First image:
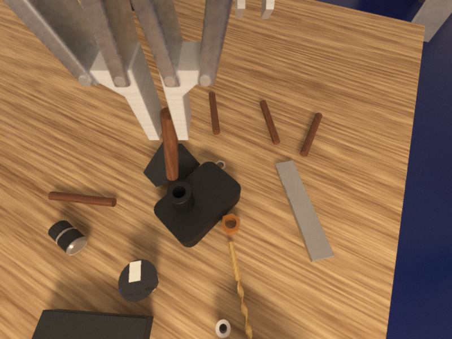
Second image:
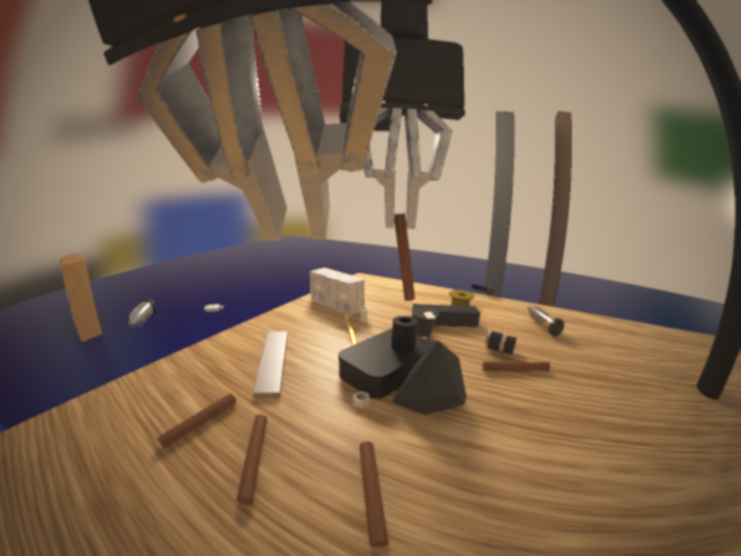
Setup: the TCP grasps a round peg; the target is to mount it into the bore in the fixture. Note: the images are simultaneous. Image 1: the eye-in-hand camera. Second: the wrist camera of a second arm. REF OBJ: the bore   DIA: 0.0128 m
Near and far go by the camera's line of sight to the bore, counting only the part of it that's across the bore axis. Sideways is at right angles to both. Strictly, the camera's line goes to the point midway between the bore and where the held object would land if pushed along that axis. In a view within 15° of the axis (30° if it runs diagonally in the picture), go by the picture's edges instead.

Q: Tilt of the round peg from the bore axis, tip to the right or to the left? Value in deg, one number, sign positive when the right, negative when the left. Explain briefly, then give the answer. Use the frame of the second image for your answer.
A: Tip at (409, 299)
50 mm back along its center line: (403, 244)
If it were straight, that would be at (413, 243)
The difference has a component of 10.2 px to the left
At about 1.18 px/mm, that's 10.2 / 1.18 = 8.6 mm
Its tail end leans asin(8.6 / 50) = 10° that way, so its tip points to the right
Answer: +10

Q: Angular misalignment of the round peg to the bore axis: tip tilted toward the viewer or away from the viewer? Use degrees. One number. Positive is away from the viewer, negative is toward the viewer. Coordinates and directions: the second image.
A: +2

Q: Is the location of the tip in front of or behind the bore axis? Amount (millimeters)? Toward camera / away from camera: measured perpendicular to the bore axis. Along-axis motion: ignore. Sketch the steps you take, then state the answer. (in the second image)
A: The second image: tip at (409, 299), bore at (405, 320)
The first image: tip at (172, 175), bore at (179, 192)
Let g be the gap along the axis, d the offset away from the second image's camera, and s the offset to the right in the second image
s ≈ 2.7 mm
In the second image it looks 19.2 mm out along the axis: 0.91 g + 0.41 d = 19.2
In the first image it looks 15.5 mm out along the axis: 0.45 g - 0.74 d + 0.5 s = 15.5
Solving: g = 23.3 mm, d = -4.9 mm
Answer: 4.9 mm in front

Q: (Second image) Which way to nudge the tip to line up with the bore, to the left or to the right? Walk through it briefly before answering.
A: Tip at (409, 299), bore at (405, 320)
Gap along the axis ≈ 23.2 mm
Pushed straight in, it lands at (407, 322)
Its miss has a component of 2.9 px to the right
Scale that way ≈ 1.07 px/mm
Offset = 2.9 / 1.07 = 2.7 mm
Answer: Left
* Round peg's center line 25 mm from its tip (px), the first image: (171, 160)
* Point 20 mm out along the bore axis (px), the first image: (174, 182)
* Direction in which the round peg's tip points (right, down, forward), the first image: [-0.18, 0.50, 0.85]
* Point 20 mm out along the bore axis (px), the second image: (406, 300)
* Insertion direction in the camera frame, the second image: [-0.03, 0.96, 0.28]
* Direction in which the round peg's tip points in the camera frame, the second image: [0.15, 0.95, 0.28]
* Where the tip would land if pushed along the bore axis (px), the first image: (177, 186)

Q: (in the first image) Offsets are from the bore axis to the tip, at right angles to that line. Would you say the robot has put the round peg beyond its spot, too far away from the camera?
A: Yes

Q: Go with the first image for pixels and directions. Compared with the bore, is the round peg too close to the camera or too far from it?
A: Too far
